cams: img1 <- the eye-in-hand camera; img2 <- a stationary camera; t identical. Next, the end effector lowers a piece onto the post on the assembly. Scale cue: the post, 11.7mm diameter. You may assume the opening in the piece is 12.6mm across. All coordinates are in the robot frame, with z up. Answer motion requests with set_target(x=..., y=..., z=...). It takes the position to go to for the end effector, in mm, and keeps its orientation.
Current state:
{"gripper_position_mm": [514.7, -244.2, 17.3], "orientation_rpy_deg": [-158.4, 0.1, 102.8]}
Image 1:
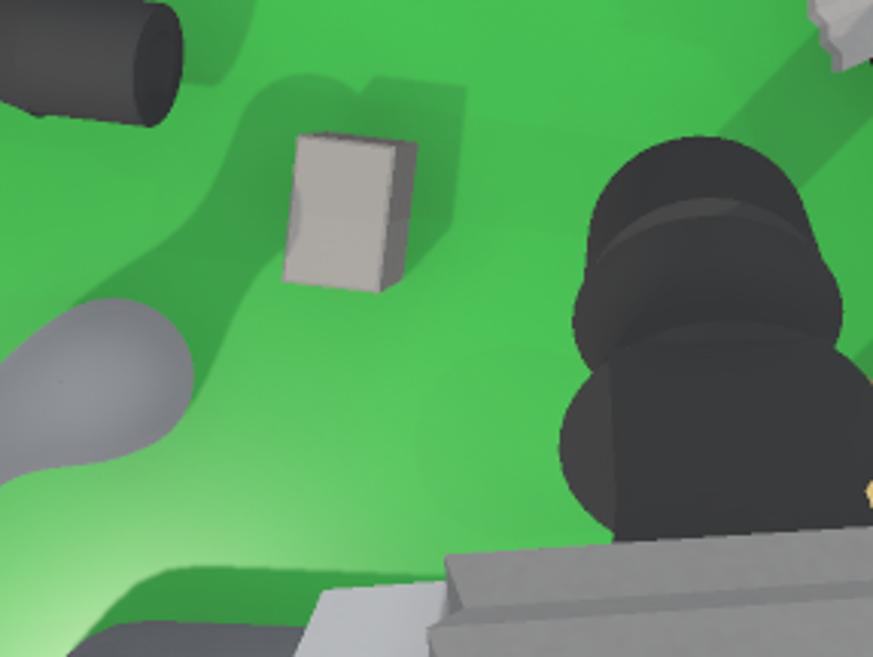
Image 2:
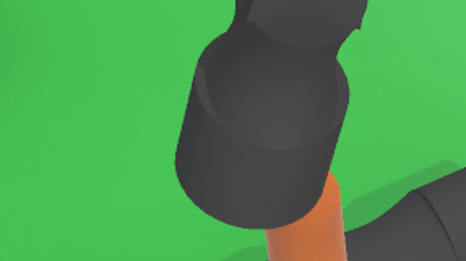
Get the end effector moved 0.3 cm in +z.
set_target(x=514.7, y=-244.2, z=20.3)
